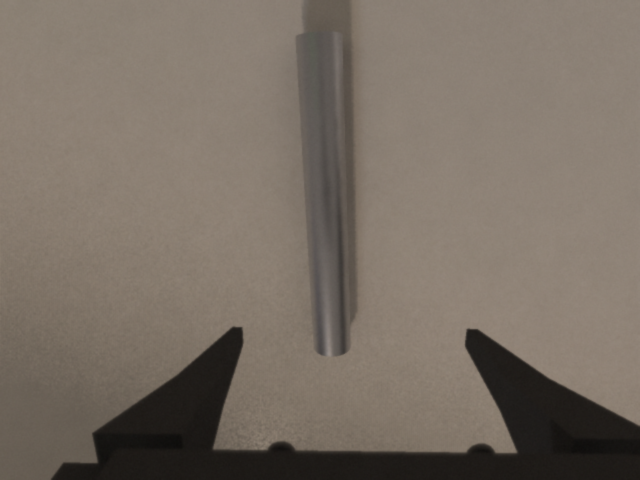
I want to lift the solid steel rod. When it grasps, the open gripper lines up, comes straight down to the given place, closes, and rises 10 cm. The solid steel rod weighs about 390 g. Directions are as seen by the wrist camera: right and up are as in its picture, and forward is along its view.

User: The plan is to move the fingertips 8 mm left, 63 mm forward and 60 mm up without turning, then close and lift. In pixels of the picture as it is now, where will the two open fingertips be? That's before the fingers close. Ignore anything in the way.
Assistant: [252, 178] and [401, 179]

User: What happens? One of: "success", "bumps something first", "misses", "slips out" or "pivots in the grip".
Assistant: success

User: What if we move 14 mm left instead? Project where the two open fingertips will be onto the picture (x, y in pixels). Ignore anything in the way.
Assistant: [199, 334] and [421, 336]

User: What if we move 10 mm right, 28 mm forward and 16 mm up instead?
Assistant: [282, 277] and [466, 278]

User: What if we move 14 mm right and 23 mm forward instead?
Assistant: [290, 320] and [480, 322]

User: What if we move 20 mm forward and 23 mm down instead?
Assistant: [253, 384] and [446, 386]

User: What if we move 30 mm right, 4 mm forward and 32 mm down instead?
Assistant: [335, 427] and [552, 429]

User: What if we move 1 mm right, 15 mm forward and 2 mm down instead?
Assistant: [254, 331] and [454, 333]

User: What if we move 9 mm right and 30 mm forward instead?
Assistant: [279, 317] and [460, 318]

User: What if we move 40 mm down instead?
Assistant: [243, 458] and [465, 461]
